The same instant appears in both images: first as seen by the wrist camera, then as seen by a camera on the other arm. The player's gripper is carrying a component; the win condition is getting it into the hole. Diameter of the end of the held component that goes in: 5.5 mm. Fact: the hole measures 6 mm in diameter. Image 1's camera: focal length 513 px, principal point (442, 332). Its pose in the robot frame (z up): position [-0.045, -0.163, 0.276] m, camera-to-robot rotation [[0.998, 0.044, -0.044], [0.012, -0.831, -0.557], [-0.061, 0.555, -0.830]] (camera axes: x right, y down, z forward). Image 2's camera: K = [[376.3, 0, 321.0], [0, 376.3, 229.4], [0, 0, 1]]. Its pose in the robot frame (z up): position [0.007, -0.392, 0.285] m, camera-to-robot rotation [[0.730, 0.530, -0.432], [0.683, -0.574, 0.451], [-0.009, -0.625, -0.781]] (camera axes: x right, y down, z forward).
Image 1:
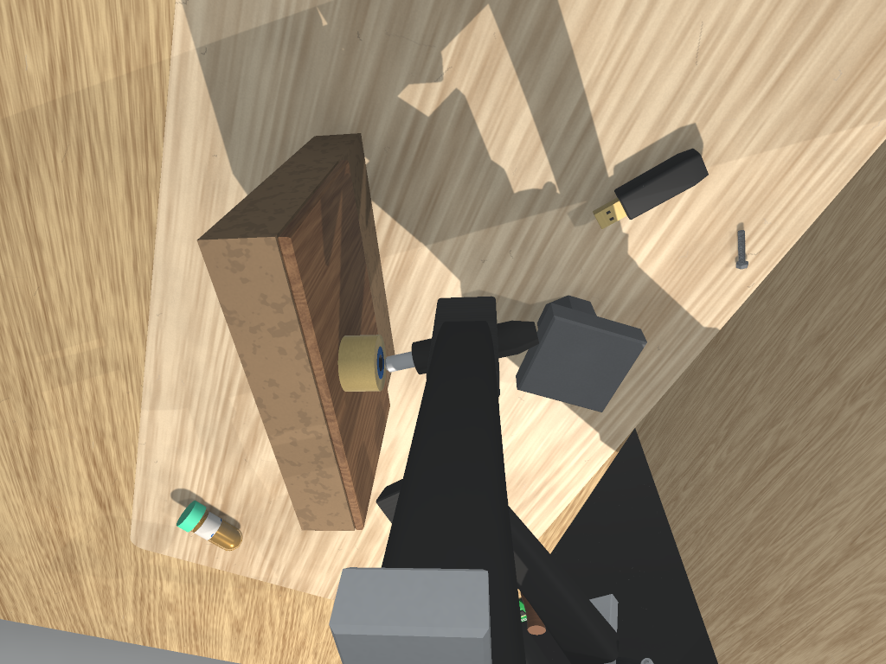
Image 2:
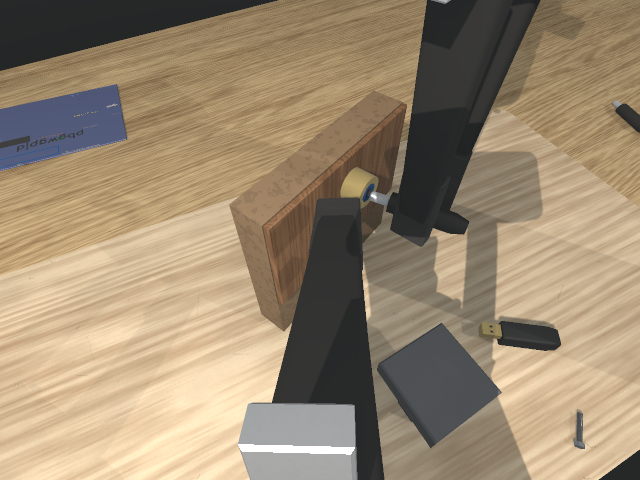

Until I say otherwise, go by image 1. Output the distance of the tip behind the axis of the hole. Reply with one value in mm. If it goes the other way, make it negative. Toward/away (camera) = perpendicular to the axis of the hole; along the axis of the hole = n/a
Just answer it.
+0.6

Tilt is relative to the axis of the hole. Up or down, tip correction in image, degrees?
Up 10°

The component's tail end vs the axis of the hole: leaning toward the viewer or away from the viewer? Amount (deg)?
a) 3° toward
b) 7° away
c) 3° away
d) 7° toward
d

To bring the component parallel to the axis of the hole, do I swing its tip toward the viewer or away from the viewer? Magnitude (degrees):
toward, 7°
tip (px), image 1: (386, 364)
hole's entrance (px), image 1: (380, 362)
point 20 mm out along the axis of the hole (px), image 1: (438, 361)
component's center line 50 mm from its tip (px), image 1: (530, 333)
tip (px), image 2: (370, 195)
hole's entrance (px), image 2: (368, 192)
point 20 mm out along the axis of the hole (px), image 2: (400, 209)
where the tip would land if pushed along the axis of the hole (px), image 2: (367, 193)
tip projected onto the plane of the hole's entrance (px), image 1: (381, 365)

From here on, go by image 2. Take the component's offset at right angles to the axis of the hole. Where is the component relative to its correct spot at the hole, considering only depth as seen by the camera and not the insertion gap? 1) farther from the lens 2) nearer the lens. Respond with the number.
2

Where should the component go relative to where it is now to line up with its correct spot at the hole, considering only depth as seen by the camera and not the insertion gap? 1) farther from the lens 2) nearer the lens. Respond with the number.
1

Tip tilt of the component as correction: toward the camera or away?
As correction, the tip should be tilted 9° away from the camera.

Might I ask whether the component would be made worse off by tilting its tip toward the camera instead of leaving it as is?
Yes
